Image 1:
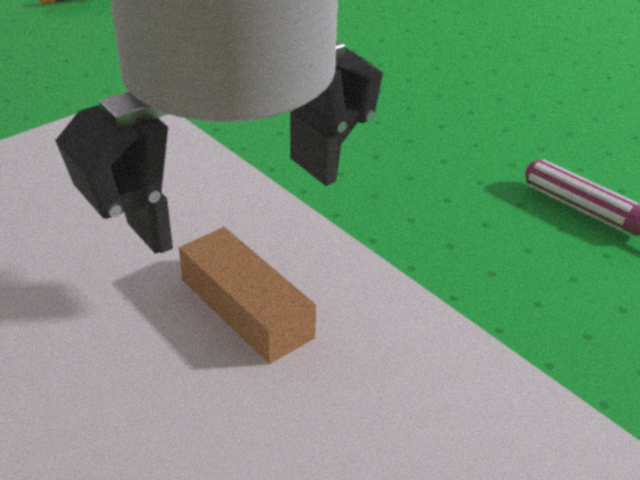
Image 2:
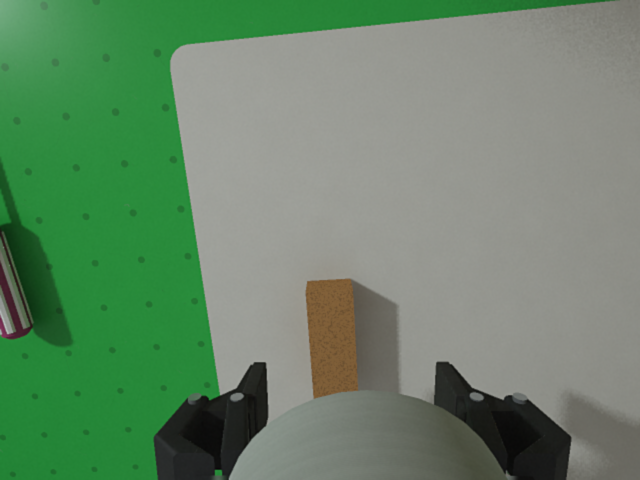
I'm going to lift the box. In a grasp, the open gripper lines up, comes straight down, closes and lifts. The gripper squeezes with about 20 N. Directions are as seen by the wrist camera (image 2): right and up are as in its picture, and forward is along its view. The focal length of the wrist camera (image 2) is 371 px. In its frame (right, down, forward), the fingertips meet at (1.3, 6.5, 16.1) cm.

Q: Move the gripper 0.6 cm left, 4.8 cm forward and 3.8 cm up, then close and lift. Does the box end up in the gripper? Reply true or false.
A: true

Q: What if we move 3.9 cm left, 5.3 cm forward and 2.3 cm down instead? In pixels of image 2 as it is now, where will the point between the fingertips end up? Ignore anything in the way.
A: (274, 393)
